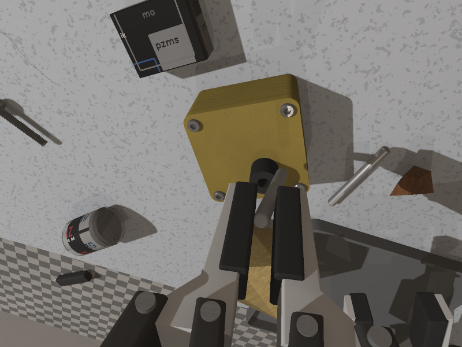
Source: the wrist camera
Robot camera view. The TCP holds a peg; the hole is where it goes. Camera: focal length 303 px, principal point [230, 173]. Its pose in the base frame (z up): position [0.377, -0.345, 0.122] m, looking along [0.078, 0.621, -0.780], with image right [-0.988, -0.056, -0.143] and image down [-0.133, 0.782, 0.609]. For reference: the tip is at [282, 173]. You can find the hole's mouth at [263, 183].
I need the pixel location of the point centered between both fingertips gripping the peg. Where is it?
[266, 199]

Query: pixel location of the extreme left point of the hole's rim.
[257, 182]

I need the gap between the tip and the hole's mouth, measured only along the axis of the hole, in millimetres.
2.4

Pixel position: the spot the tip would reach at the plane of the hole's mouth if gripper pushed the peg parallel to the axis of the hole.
[282, 170]

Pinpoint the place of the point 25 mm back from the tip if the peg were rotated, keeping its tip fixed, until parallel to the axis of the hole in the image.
[281, 210]

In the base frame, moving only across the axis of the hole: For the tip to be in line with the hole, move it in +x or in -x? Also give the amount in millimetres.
7.8 mm +x

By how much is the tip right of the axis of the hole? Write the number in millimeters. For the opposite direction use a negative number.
8.7

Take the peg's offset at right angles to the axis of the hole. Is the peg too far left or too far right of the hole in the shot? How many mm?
Right, 8.7 mm

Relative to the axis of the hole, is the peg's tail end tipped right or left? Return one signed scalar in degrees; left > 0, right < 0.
8

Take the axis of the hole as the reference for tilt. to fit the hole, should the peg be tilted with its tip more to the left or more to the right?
left

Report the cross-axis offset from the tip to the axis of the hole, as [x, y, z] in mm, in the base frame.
[7.8, 9.4, 0.0]

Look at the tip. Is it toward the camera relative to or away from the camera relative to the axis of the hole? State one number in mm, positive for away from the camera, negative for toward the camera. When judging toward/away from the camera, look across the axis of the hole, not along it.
-8.7

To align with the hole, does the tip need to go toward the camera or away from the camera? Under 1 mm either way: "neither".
away

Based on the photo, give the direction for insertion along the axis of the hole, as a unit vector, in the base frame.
[0.00, 0.00, -1.00]

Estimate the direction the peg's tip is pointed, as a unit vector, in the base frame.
[-0.17, 0.31, -0.93]

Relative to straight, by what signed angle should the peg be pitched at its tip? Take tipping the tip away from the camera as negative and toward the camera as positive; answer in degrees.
+19°

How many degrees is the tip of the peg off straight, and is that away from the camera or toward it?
19°, away from the camera

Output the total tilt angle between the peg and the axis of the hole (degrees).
21

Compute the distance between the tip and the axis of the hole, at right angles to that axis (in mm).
12.3
